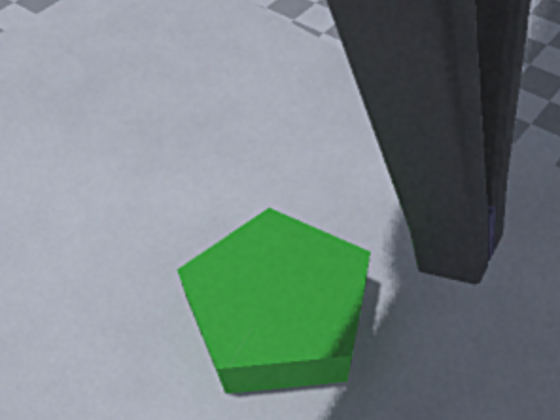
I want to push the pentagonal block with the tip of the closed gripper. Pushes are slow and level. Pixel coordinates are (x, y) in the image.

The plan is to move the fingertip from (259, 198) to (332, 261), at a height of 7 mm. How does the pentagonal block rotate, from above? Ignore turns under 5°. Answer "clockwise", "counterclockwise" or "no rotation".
clockwise
